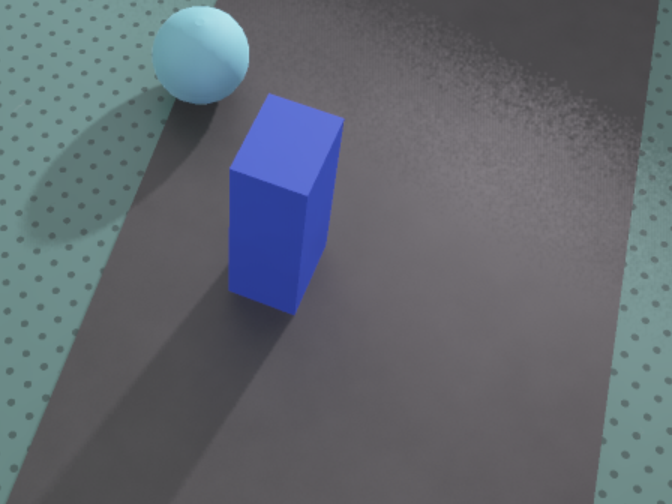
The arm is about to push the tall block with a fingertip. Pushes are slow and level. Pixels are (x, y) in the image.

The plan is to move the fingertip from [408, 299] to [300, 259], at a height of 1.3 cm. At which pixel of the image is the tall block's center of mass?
[282, 210]

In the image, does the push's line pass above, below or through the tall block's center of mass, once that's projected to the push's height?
Through it

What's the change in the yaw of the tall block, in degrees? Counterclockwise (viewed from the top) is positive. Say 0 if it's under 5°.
0
